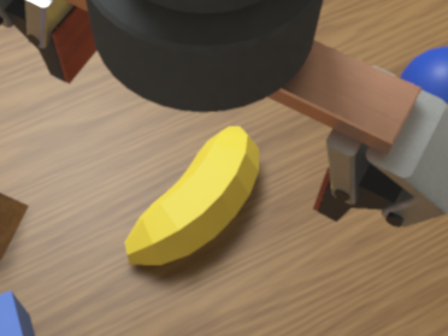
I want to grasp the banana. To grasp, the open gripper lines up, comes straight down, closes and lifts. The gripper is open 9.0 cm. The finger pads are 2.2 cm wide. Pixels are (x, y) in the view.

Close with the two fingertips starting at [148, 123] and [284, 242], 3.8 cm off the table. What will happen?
The fingers miss it, and close on air.
